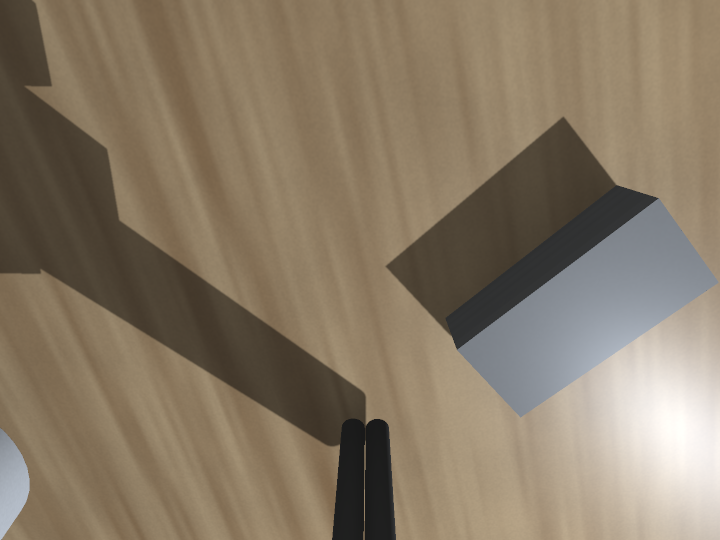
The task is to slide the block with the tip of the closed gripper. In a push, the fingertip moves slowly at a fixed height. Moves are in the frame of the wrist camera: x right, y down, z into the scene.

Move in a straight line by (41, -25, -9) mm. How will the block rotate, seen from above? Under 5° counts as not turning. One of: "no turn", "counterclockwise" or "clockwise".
counterclockwise

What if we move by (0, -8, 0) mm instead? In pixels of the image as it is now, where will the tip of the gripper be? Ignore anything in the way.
(365, 415)
